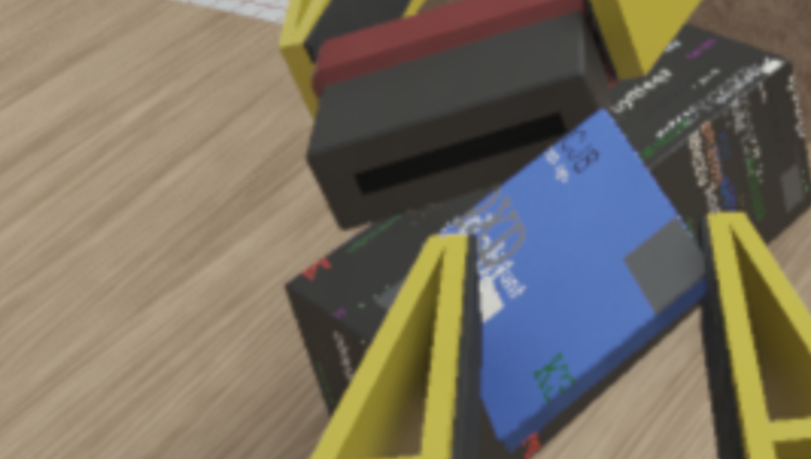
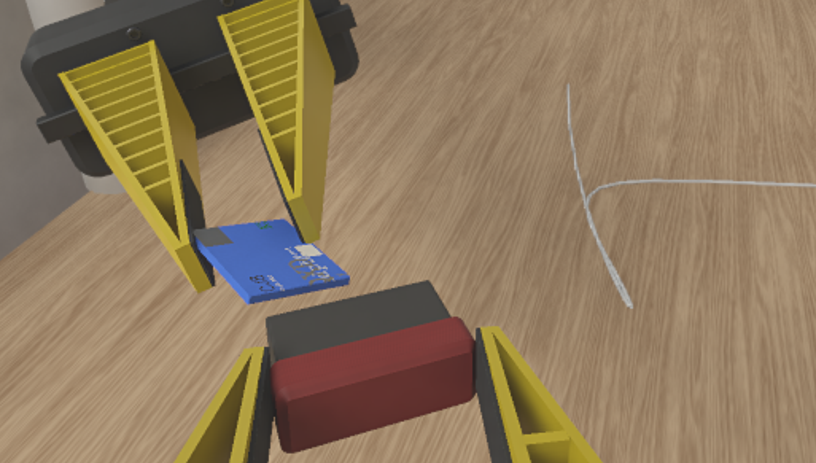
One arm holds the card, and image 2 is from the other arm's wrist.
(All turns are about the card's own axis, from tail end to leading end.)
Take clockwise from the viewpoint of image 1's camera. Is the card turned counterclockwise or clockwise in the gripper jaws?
Counterclockwise
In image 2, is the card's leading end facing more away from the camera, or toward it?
Toward
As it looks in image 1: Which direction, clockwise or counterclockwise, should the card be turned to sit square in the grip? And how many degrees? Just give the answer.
Clockwise, 29.8°
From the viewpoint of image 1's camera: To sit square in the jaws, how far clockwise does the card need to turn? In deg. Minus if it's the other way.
29.8
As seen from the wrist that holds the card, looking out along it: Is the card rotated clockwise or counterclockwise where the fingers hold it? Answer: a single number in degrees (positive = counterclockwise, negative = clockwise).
29.8
